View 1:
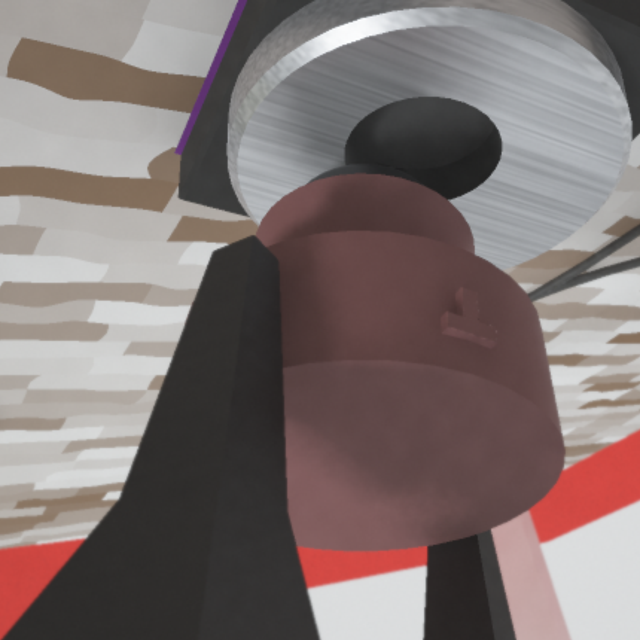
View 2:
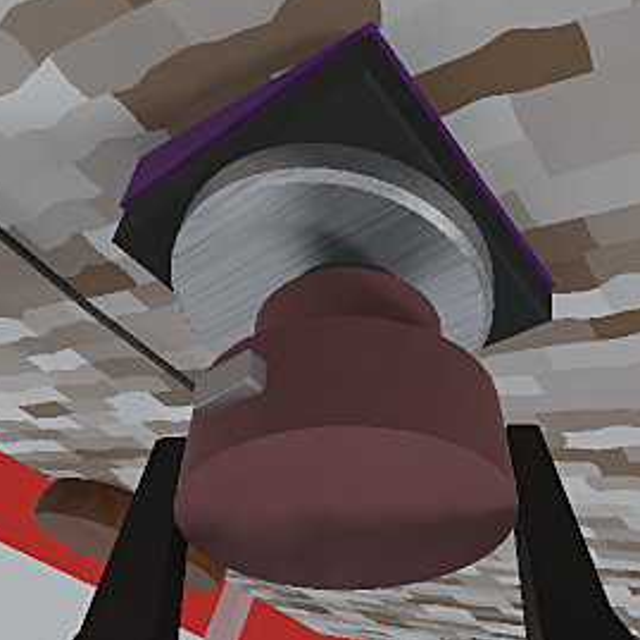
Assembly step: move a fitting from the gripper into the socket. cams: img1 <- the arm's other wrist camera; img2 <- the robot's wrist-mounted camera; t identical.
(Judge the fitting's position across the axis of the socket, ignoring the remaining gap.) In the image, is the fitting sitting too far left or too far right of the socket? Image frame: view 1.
Left

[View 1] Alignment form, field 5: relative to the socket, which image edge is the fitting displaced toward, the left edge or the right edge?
Left edge

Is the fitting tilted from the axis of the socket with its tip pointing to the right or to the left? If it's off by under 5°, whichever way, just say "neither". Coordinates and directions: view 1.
neither

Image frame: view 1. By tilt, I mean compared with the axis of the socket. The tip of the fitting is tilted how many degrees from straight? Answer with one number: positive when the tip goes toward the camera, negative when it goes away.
-7°

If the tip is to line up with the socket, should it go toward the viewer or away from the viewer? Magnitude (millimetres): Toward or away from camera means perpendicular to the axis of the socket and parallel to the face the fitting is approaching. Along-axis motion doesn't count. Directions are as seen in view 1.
toward, 6.3 mm

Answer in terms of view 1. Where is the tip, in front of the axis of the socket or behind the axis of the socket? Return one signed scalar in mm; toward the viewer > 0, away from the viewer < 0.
-6.3
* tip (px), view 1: (365, 219)
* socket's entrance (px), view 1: (423, 154)
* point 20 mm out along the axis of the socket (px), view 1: (431, 250)
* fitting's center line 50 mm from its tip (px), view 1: (365, 472)
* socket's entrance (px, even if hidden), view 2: (361, 321)
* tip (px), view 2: (348, 307)
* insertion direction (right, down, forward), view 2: [0.08, -0.83, 0.55]
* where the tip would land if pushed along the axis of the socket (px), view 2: (353, 279)
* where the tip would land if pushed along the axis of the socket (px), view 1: (363, 181)

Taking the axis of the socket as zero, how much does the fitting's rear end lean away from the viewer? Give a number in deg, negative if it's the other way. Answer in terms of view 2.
0
